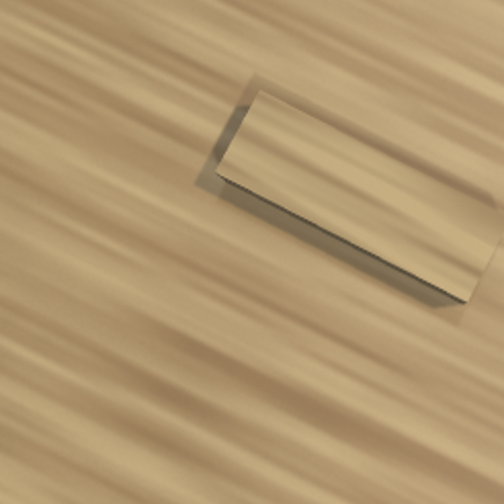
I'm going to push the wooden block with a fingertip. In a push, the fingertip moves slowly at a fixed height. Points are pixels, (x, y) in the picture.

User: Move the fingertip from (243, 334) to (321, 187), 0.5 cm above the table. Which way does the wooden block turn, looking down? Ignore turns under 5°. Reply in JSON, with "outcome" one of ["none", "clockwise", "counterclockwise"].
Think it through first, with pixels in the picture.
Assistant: In the picture, it goes mostly up.
The center of mass is at (363, 199).
The push's line passes left of the center of mass.
Pushing up, left of the center of mass, turns it clockwise.
Answer: {"outcome": "clockwise"}
